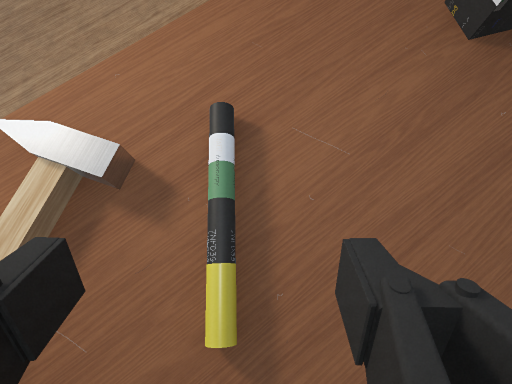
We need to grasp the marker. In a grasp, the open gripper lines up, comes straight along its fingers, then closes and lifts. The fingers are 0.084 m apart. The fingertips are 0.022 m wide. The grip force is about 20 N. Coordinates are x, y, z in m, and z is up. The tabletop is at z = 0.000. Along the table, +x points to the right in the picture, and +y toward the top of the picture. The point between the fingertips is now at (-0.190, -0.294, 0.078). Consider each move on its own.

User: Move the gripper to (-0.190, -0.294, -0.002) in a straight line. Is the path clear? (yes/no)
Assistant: no

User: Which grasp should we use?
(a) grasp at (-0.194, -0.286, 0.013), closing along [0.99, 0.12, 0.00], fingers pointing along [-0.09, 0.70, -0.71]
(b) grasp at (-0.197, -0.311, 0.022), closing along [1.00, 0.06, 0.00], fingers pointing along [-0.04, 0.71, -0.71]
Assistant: (a)

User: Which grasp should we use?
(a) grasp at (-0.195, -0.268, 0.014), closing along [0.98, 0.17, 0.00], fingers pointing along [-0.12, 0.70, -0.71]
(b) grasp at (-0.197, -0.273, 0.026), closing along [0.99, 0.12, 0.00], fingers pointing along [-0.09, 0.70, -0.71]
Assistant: (a)
